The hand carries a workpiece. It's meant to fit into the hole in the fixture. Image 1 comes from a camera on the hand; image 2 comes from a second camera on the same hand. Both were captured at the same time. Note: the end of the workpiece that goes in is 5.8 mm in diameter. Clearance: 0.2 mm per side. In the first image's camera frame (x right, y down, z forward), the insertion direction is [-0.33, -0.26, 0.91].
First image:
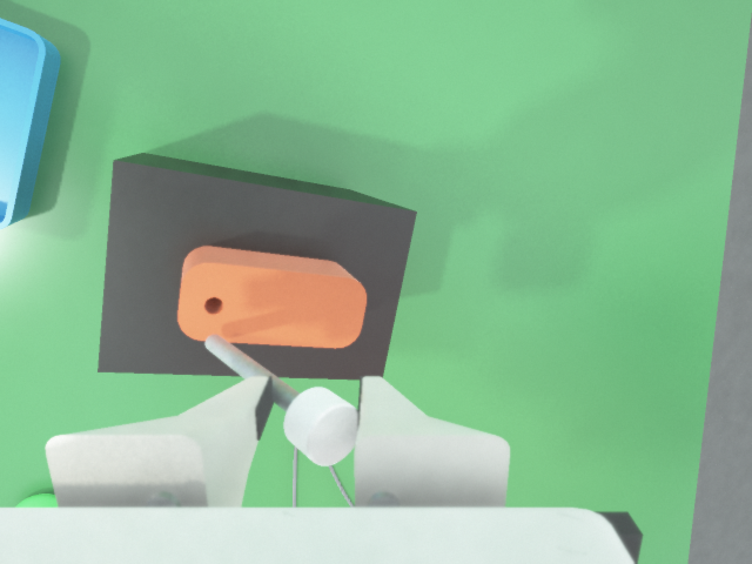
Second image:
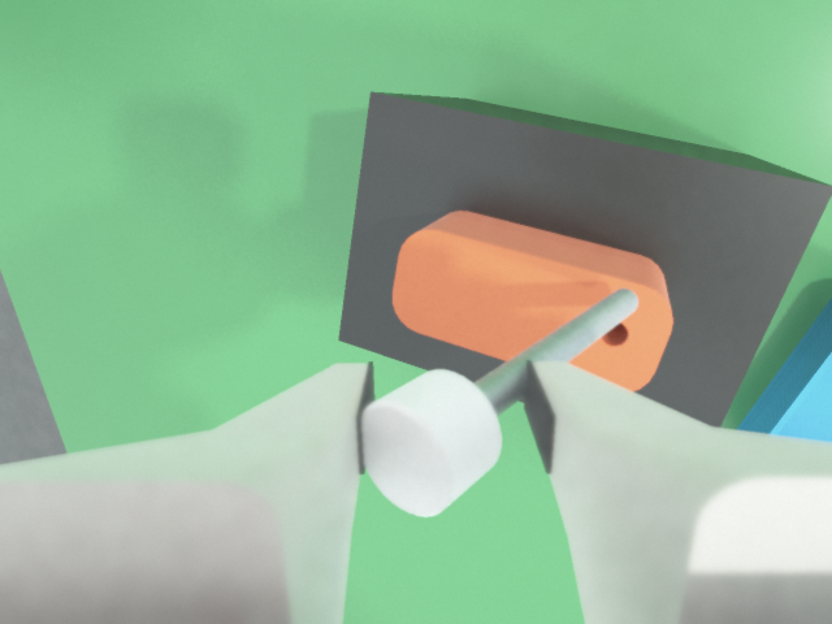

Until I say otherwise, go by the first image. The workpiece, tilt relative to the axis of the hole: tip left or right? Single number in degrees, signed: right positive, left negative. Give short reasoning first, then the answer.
Tip at (213, 342)
50 mm back along its center line: (288, 399)
If it were straight, that would be at (219, 419)
The difference has a component of 71.4 px right
At about 4.12 px/mm, that's 71.4 / 4.12 = 17.3 mm
Its rear end leans asin(17.3 / 50) = 20° that way, so its tip points left
Final answer: -20

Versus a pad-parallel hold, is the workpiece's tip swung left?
yes

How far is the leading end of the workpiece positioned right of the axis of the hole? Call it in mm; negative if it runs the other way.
-1.2

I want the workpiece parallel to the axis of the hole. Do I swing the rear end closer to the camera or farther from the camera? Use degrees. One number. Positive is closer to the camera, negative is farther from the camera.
-1

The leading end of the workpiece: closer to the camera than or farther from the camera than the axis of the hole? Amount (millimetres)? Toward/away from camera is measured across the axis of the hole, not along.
farther, 10.4 mm
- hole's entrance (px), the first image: (214, 306)
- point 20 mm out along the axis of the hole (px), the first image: (216, 326)
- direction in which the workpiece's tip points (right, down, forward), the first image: [-0.63, -0.21, 0.74]
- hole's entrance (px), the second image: (613, 334)
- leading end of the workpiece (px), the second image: (624, 301)
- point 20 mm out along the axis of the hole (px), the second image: (611, 370)
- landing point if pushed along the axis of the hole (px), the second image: (624, 291)
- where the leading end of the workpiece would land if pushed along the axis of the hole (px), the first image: (213, 334)

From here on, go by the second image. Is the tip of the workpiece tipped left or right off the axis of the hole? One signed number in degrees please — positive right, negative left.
+20

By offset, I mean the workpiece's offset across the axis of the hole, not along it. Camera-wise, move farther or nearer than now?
Farther

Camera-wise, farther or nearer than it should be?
Nearer
